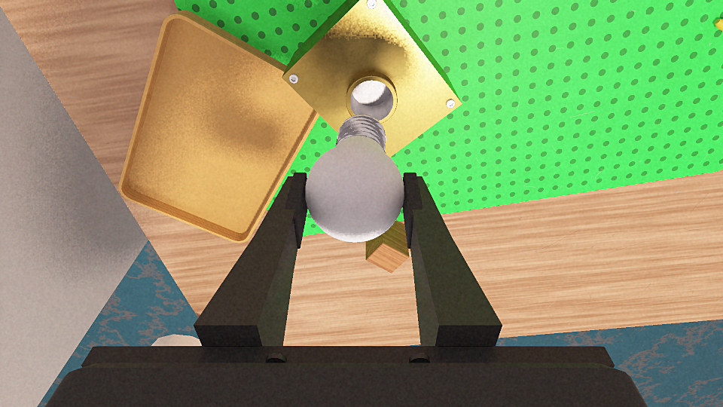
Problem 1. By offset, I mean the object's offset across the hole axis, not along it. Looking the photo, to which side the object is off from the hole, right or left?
Left

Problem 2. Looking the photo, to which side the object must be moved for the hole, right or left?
Right

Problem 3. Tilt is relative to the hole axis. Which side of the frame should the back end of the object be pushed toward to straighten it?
Right

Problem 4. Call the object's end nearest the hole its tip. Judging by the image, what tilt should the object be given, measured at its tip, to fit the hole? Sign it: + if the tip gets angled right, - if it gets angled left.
-3.1°

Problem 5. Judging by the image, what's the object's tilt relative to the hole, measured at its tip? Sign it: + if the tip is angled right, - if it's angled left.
3.1°
